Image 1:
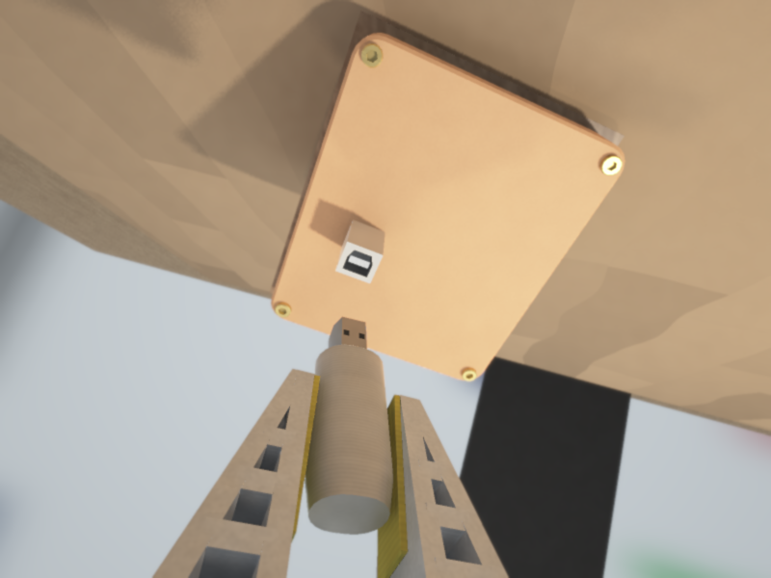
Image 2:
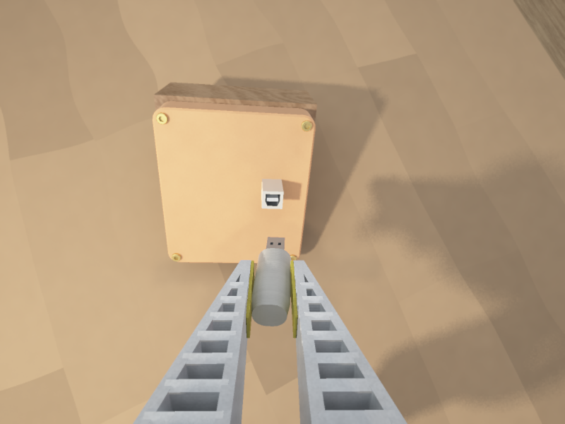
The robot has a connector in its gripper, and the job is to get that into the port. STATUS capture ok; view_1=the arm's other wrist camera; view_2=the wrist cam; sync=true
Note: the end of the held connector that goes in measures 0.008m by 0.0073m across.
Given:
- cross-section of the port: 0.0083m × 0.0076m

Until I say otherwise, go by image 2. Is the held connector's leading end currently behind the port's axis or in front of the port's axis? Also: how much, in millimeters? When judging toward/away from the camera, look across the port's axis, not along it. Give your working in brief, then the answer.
Image 2: tip at (276, 243), port at (272, 200)
Image 1: tip at (349, 330), port at (358, 263)
Let g be the gap along the axis, d the offset away from image 2's camera, and s the offset to the right in image 2
s ≈ -0.5 mm
In image 2 it looks 20.2 mm out along the axis: 0.46 g + 0.89 d = 20.2
In image 1 it looks 15.9 mm out along the axis: 0.48 g - 0.88 d - 0.04 s = 15.9
Solving: g = 38.4 mm, d = 2.9 mm
=> 2.9 mm behind

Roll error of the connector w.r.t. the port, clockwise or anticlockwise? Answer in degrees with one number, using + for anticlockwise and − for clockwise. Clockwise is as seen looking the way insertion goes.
3

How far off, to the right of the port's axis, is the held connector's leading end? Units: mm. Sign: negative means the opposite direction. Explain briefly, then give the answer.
Tip at (276, 243), port at (272, 200)
Gap along the axis ≈ 38.4 mm
Pushed straight in, it lands at (272, 204)
Its miss has a component of 0.9 px to the left
Scale that way ≈ 1.77 px/mm
Offset = 0.9 / 1.77 = 0.5 mm
=> -0.5

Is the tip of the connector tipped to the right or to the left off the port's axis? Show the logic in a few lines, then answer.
Tip at (276, 243)
30 mm back along its center line: (272, 286)
If it were straight, that would be at (280, 287)
The difference has a component of 8.5 px to the left
At about 2.56 px/mm, that's 8.5 / 2.56 = 3.3 mm
Its rear end leans asin(3.3 / 30) = 6° that way, so its tip points to the right
=> right

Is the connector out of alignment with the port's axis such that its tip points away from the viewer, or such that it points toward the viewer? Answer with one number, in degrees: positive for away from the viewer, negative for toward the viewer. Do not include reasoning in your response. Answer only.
1

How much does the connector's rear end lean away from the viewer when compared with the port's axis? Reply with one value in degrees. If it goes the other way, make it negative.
-1
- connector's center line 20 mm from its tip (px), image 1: (349, 394)
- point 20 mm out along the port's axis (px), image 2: (274, 218)
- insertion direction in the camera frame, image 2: [-0.07, -0.50, 0.87]
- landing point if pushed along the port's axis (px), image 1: (362, 255)

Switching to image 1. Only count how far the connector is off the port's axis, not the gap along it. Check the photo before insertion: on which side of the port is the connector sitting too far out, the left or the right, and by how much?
The right, 0.7 mm

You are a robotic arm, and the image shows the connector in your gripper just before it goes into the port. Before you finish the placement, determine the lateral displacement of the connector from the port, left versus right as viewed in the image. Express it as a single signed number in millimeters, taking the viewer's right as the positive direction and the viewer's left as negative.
+0.7 mm

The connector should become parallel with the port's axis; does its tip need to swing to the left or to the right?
right
